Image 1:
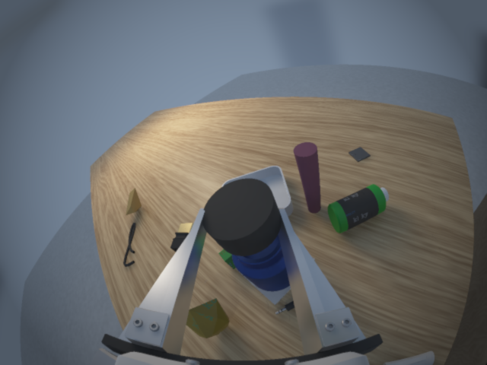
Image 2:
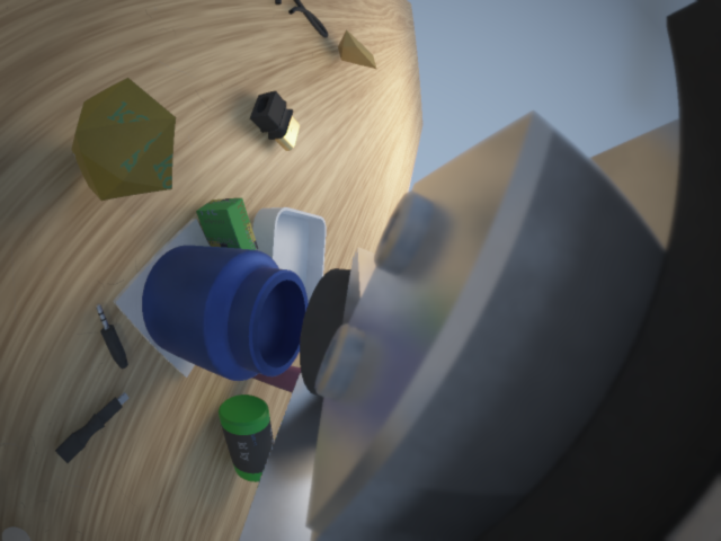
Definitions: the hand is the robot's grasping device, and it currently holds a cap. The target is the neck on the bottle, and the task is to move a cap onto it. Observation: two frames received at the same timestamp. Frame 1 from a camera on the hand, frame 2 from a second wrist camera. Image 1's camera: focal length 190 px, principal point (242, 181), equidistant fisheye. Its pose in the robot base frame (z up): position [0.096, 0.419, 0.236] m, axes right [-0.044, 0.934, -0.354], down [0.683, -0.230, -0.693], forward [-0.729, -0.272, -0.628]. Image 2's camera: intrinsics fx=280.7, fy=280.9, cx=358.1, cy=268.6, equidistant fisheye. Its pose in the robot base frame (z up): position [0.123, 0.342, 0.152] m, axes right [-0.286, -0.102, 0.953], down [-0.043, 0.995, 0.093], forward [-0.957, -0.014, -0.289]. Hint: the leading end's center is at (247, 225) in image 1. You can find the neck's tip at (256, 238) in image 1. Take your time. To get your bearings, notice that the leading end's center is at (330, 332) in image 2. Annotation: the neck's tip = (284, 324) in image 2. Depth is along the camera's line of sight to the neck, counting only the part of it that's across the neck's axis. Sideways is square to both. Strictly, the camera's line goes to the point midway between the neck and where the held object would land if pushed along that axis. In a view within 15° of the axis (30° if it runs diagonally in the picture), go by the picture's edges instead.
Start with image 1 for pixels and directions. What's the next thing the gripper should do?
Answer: It's lined up and straight, so slide it straight on.
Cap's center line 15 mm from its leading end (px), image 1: (241, 215)
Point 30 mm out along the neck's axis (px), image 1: (246, 221)
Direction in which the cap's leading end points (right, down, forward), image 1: [0.36, 0.69, 0.63]
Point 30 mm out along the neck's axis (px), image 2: (340, 335)
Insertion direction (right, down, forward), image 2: [-0.95, -0.09, 0.29]
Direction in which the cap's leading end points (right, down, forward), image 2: [-0.95, -0.09, 0.29]
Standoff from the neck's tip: 24.8 mm
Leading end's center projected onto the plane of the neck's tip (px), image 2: (284, 323)
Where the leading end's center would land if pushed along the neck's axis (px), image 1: (256, 238)
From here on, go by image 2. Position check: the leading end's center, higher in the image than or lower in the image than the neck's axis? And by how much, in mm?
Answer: 0.4 mm higher
